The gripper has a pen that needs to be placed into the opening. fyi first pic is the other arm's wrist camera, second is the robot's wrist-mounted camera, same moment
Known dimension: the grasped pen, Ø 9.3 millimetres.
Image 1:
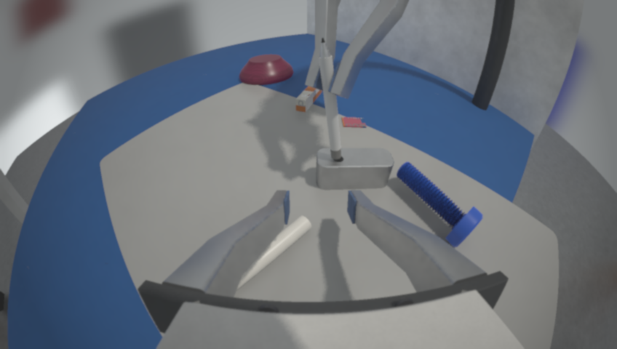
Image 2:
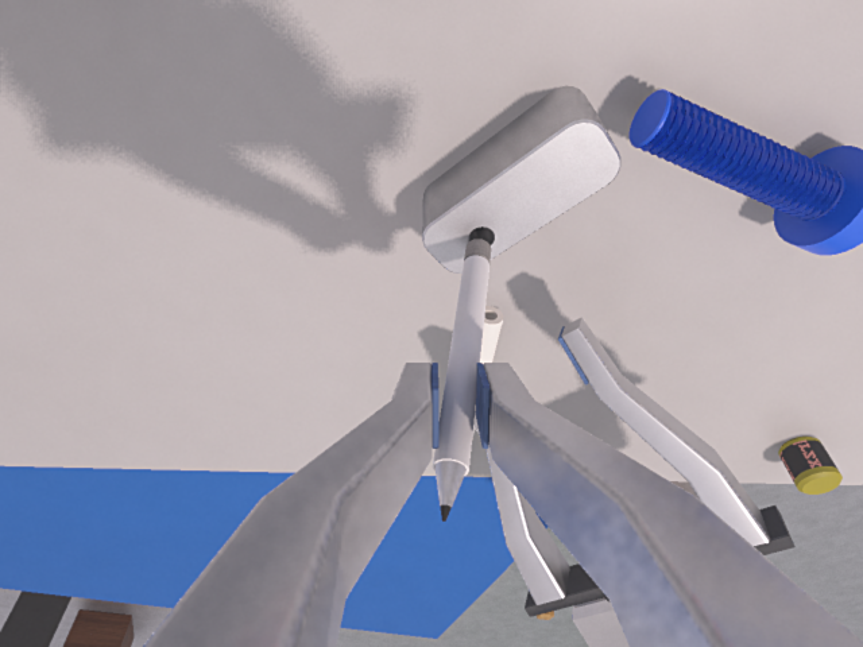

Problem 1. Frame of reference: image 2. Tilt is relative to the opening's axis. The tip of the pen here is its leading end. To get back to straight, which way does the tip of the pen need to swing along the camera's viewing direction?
Away from the camera

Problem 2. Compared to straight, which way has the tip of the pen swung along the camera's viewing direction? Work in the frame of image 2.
Toward the camera

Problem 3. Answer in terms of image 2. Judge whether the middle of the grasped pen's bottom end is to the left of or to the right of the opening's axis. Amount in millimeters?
1.5 mm left

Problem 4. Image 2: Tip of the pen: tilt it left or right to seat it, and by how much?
Left by 8°

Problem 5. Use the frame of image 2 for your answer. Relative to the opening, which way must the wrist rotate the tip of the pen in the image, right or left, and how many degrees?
Left, 8 degrees

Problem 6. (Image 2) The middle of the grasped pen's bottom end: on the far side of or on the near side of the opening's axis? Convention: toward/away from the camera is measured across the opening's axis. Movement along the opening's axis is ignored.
Far side
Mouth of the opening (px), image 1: [338, 158]
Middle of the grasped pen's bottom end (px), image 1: [336, 156]
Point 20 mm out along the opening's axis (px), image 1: [340, 140]
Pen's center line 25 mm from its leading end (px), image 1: [334, 133]
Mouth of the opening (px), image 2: [481, 238]
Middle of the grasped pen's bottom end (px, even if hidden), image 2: [478, 247]
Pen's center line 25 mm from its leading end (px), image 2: [472, 294]
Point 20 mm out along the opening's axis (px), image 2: [485, 271]
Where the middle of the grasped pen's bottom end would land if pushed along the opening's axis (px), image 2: [478, 243]
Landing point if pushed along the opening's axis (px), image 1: [336, 159]
